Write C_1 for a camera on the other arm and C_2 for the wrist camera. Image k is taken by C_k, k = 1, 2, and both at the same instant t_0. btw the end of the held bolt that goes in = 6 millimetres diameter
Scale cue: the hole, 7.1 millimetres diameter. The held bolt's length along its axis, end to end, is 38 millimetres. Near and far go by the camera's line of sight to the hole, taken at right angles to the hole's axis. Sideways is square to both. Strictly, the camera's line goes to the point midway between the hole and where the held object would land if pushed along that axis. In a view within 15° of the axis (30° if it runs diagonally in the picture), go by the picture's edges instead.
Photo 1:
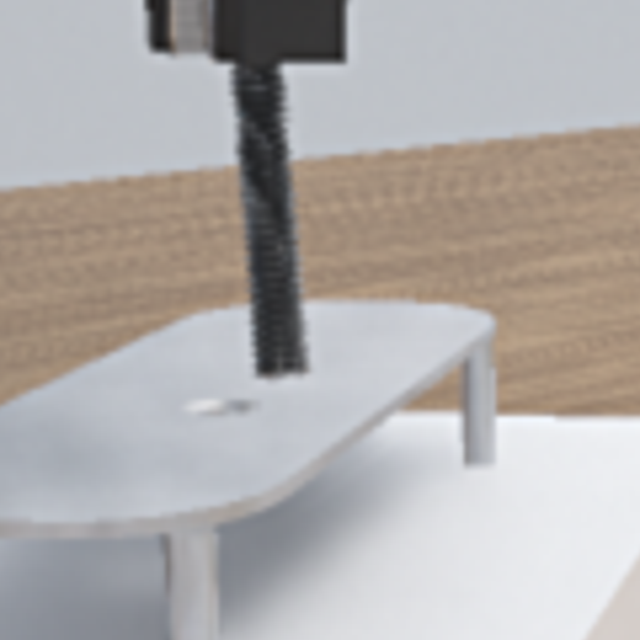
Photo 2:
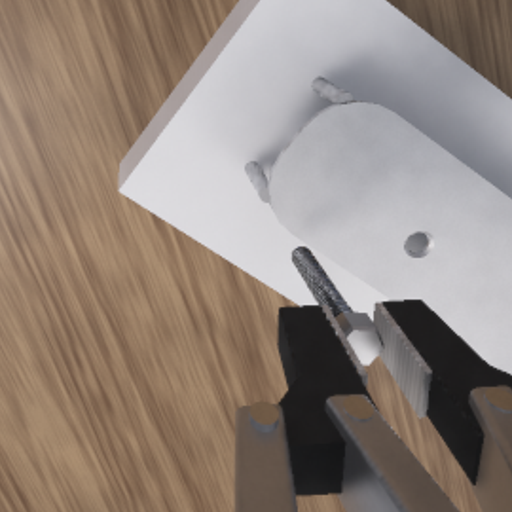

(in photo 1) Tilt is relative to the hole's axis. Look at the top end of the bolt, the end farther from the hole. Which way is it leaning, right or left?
Left
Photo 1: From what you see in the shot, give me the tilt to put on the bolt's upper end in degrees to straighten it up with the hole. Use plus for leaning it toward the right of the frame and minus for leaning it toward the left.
2°
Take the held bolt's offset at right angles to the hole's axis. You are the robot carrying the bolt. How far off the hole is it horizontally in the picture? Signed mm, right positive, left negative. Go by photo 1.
+7 mm
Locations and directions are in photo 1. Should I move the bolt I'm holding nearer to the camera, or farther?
I should move it farther.
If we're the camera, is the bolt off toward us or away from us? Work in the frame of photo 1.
toward us
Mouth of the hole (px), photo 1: [222, 406]
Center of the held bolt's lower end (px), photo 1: [282, 374]
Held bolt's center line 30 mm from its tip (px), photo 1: [257, 76]
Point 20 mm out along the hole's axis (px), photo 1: [213, 239]
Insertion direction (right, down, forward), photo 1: [0.01, 0.98, 0.22]
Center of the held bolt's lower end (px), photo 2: [300, 255]
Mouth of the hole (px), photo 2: [419, 244]
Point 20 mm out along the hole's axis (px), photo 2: [459, 283]
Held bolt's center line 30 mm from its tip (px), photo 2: [344, 323]
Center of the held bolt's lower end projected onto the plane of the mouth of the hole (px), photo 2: [288, 234]
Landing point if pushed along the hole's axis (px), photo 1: [287, 483]
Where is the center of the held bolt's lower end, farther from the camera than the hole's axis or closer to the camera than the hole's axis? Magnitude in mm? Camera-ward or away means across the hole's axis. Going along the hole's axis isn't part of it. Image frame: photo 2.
Closer, 28 mm
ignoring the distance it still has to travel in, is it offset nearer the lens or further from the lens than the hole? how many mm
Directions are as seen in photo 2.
nearer the lens, 28 mm
